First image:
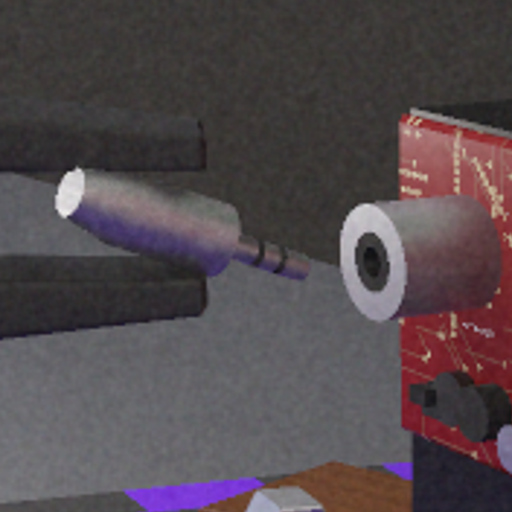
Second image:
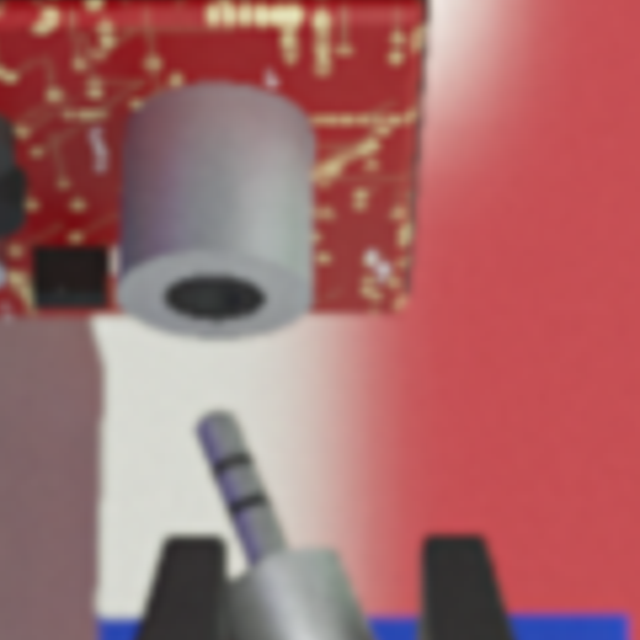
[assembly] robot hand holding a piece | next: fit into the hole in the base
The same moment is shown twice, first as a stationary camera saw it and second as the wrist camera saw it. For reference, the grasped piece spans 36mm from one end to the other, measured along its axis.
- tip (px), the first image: (305, 269)
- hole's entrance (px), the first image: (372, 262)
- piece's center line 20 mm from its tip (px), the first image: (178, 227)
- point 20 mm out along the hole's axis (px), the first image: (240, 277)
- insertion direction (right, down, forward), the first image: [0.93, -0.05, 0.37]
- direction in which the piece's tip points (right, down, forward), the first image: [0.88, 0.32, 0.36]
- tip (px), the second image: (212, 417)
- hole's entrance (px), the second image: (214, 297)
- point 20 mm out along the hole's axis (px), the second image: (209, 538)
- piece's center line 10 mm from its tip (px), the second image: (258, 531)
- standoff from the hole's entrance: 10.2 mm
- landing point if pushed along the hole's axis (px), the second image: (215, 297)
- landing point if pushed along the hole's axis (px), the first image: (371, 261)
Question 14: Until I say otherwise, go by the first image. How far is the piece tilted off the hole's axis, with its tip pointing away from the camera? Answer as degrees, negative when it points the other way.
5
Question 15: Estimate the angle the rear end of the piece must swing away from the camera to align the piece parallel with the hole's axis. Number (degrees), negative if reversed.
5
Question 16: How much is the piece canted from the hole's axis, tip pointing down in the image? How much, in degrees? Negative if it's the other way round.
21
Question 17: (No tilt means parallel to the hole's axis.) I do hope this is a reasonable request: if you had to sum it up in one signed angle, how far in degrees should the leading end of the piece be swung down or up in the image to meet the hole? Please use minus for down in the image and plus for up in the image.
+21°
